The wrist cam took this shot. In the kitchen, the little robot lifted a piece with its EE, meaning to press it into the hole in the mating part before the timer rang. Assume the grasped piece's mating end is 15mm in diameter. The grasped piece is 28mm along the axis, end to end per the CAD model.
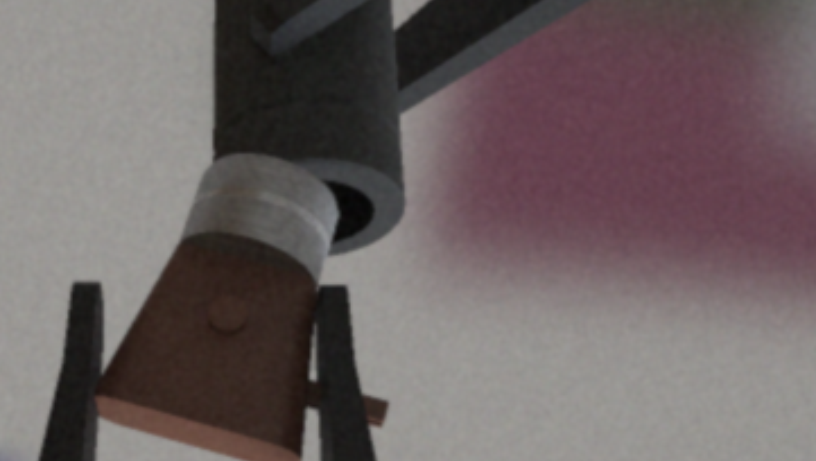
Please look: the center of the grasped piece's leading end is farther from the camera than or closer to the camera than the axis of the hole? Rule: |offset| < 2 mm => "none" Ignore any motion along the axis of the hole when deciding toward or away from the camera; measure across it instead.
closer
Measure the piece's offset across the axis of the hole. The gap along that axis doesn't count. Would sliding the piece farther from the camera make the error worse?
No
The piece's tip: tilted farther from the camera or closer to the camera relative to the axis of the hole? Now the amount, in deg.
1° farther
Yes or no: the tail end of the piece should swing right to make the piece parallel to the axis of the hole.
yes
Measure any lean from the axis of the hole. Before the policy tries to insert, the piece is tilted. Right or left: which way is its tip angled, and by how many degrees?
Right, 16 degrees
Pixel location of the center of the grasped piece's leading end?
[270, 194]
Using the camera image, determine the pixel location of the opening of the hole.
[308, 214]
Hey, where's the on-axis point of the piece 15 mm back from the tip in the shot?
[231, 317]
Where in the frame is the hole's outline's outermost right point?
[374, 212]
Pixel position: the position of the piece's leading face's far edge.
[272, 228]
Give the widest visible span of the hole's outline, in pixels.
132
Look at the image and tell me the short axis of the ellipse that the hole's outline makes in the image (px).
67
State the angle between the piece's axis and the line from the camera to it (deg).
59
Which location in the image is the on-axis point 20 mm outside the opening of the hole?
[312, 372]
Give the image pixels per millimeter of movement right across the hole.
8.5
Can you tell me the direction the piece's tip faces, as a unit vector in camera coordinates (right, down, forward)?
[0.28, -0.88, 0.37]
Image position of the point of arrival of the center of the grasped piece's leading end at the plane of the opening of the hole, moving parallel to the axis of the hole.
[270, 159]
